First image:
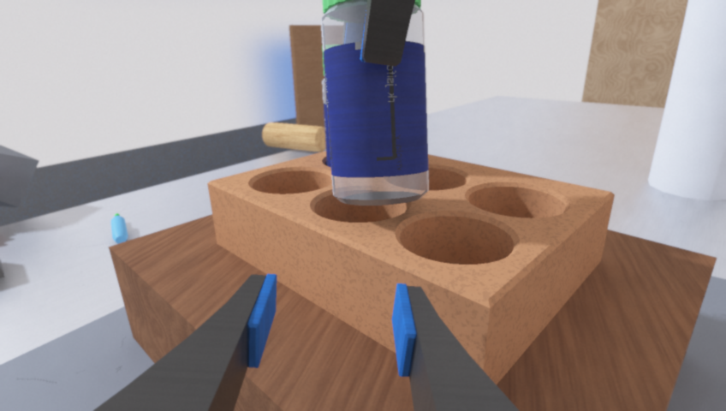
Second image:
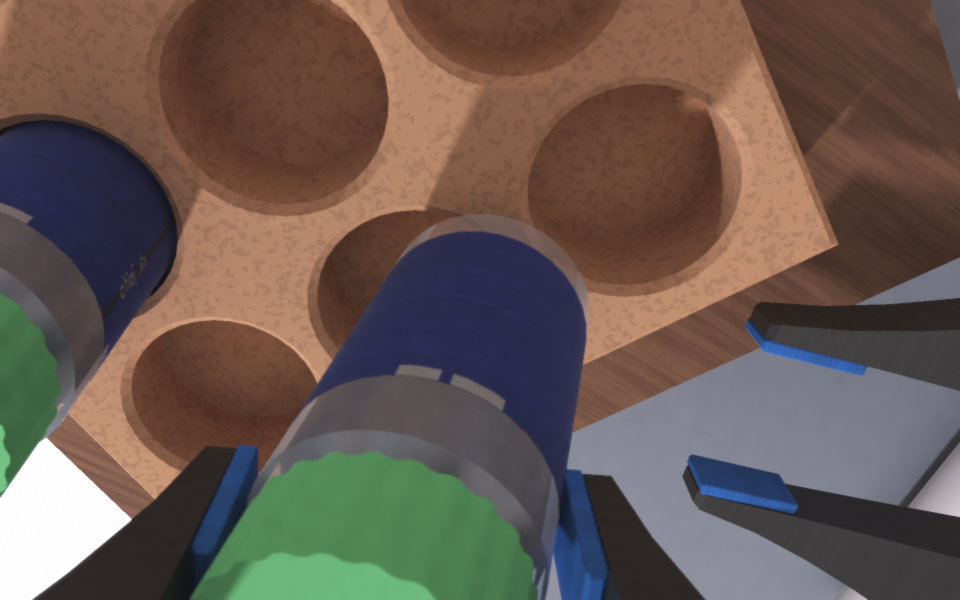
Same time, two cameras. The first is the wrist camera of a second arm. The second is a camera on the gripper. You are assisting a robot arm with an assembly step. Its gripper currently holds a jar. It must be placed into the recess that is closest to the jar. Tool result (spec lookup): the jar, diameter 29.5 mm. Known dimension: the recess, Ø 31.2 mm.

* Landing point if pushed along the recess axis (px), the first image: (381, 212)
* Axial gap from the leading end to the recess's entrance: 5.1 mm
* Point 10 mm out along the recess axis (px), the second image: (413, 341)

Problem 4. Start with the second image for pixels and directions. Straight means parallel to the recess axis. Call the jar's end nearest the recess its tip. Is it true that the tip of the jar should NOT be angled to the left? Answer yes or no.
no

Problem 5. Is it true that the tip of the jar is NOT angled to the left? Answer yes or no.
yes
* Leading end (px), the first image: (381, 197)
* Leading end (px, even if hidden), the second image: (490, 302)
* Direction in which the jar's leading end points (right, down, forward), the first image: [0.05, 0.98, 0.18]
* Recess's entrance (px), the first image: (360, 201)
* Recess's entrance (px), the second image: (417, 306)
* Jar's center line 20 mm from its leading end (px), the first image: (378, 132)

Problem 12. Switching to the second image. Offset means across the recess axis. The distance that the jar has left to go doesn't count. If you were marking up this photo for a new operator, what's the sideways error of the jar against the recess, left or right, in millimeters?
Right, 11.0 mm

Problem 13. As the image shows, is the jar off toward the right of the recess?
Yes
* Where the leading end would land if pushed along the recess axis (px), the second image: (489, 286)
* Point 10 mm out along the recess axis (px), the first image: (360, 173)

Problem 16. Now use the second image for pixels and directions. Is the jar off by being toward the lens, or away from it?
Toward the lens, 4.0 mm.

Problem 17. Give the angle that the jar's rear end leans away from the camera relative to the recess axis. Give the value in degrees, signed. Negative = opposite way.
-1

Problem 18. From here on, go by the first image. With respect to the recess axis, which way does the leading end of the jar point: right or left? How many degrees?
2 degrees right

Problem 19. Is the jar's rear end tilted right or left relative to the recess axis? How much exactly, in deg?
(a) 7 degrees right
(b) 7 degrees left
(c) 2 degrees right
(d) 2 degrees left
d
